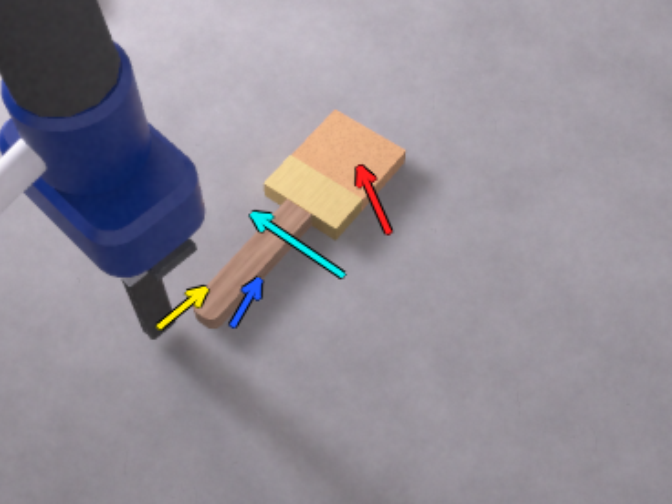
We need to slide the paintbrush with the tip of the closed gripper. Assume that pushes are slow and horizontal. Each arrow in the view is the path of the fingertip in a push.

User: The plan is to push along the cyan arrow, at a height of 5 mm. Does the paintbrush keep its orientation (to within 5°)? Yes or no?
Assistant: No

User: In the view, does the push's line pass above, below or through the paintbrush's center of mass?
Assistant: Below it
